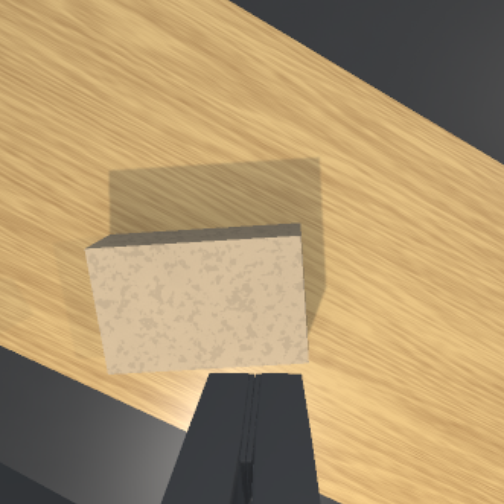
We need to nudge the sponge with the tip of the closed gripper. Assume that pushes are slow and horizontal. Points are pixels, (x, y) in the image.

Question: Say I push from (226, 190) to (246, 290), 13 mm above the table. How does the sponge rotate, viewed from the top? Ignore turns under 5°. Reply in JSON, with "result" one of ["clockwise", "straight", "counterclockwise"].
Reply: {"result": "clockwise"}
